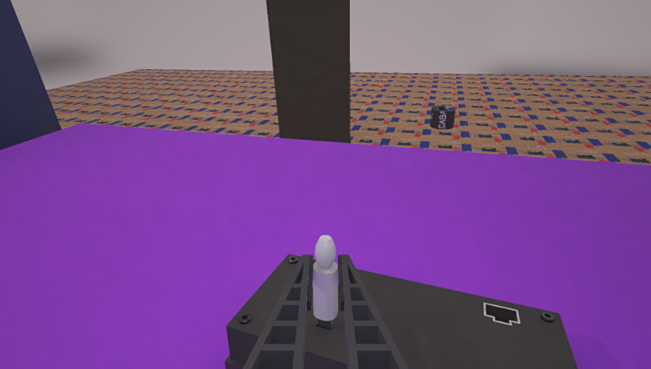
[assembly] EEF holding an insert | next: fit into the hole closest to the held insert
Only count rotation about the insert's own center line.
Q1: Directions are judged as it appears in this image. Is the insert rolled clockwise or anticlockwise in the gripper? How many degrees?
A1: 20.9° clockwise
